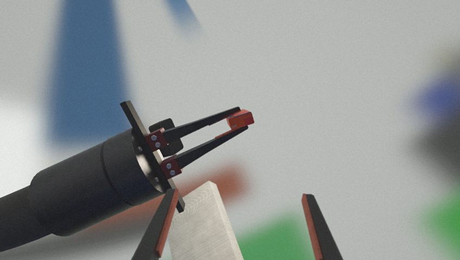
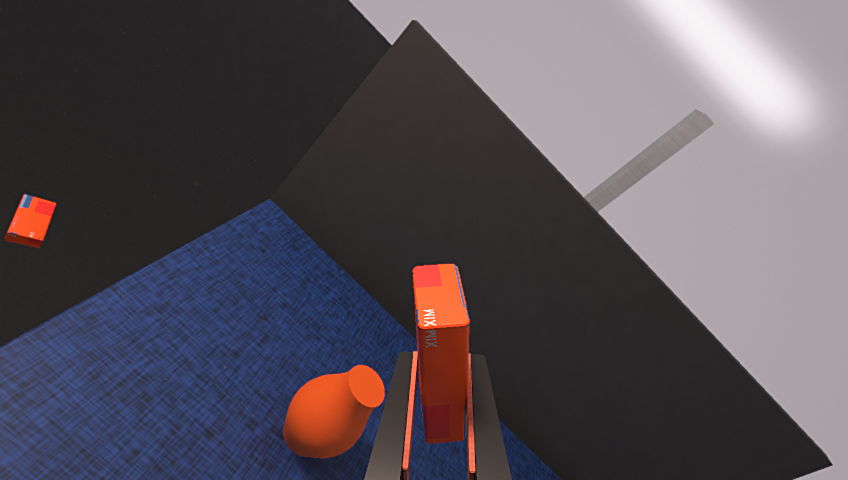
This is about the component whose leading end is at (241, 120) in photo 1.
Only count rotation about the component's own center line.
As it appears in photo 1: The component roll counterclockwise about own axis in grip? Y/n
no

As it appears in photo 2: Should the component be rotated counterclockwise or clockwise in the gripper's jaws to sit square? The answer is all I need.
clockwise
